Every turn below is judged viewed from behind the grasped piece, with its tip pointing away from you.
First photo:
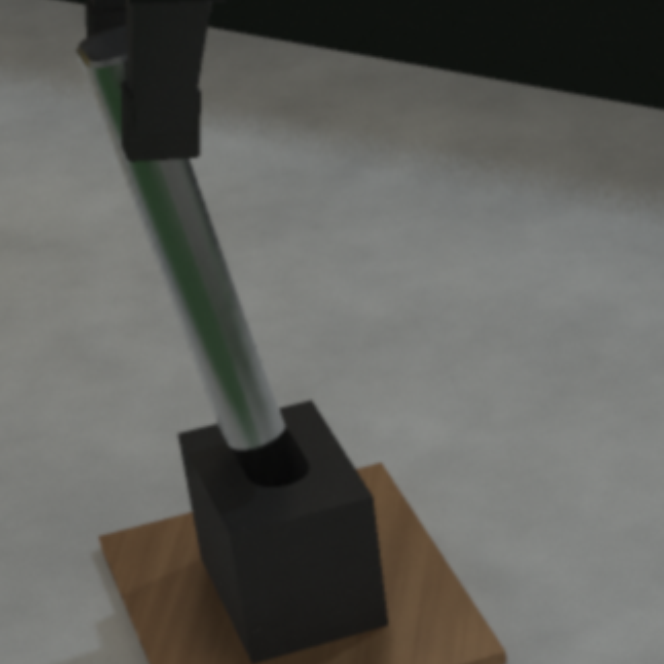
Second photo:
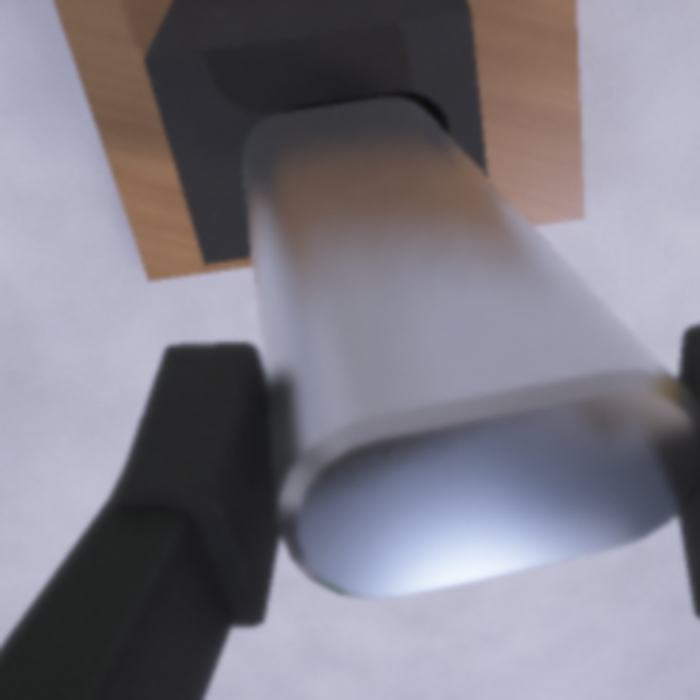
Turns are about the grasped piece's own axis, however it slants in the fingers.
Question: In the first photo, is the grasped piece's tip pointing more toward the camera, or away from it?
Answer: away
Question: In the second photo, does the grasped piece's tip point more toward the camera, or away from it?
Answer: away
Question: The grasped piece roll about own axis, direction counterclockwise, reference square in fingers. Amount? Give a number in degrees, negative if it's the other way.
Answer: 2
